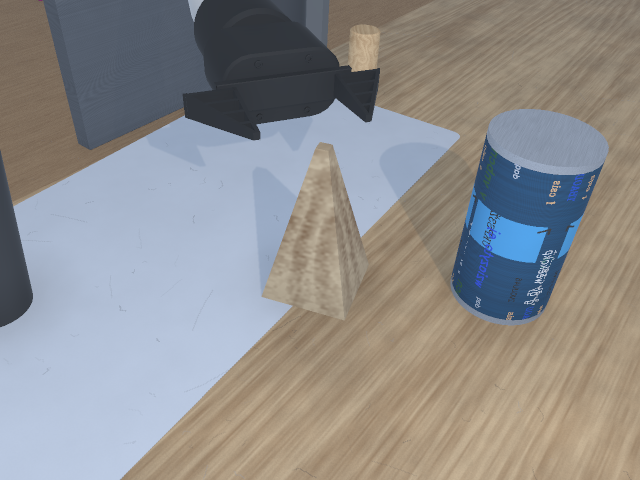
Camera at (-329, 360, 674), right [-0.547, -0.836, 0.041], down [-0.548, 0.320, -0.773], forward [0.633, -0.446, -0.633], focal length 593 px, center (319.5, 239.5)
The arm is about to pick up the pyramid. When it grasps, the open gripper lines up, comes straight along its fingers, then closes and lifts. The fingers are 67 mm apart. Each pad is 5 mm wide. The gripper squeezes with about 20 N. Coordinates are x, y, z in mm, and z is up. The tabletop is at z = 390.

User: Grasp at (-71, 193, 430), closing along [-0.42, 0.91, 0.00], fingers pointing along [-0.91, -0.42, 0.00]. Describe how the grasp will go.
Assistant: It's held firmly, and lifts cleanly.
